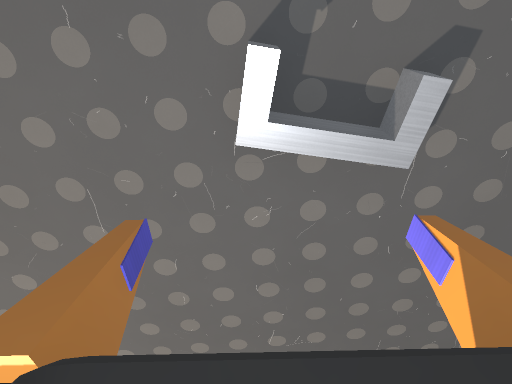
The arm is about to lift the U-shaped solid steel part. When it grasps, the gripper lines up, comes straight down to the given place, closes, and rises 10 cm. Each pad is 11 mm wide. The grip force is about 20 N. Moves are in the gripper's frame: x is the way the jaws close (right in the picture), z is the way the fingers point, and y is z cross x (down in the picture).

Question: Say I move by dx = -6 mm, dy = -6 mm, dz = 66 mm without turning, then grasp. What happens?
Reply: A finger hits the U-shaped solid steel part on the way in.
